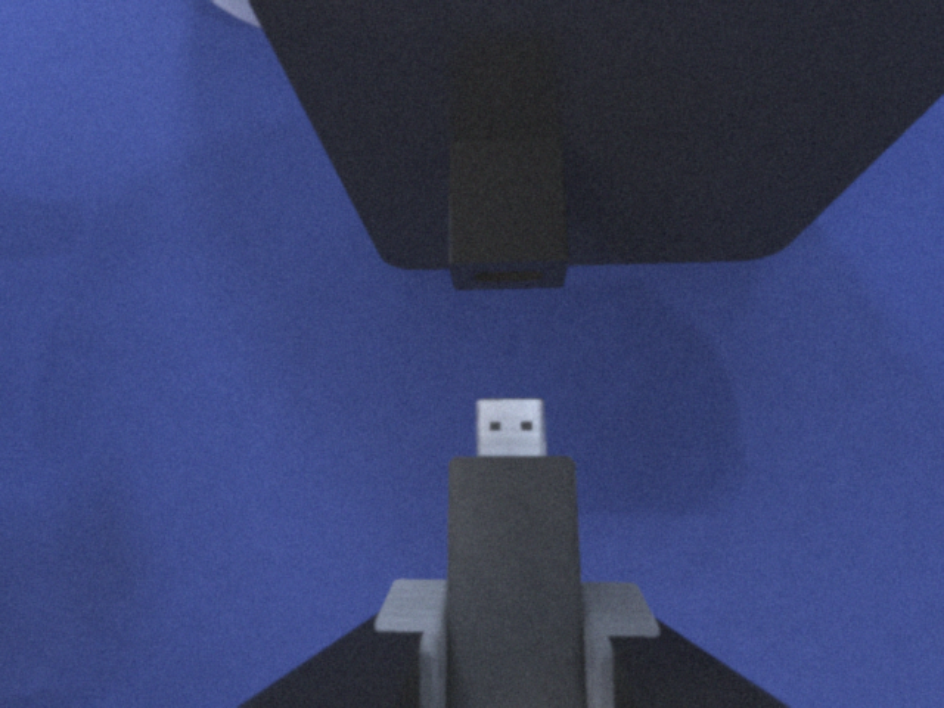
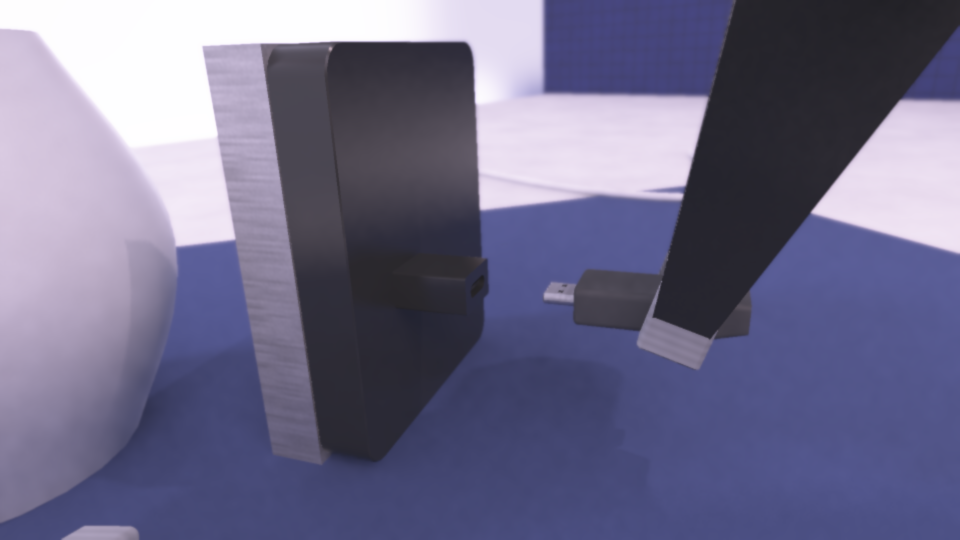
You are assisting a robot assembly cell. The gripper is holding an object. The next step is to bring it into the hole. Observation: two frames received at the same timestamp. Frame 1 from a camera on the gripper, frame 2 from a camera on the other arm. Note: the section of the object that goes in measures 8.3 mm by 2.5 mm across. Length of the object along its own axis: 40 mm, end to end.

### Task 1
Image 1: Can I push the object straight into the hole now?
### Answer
Yes. It's lined up and straight, so push it straight in.
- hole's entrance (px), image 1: (508, 276)
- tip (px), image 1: (510, 399)
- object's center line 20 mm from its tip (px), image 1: (513, 579)
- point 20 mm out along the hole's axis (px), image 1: (511, 433)
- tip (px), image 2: (547, 292)
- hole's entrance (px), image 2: (477, 286)
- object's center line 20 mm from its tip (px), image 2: (642, 301)
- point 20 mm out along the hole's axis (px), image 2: (565, 294)
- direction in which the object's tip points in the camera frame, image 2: [-0.94, -0.08, 0.32]
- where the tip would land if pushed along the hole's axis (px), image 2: (477, 286)
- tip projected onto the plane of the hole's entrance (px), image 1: (508, 276)
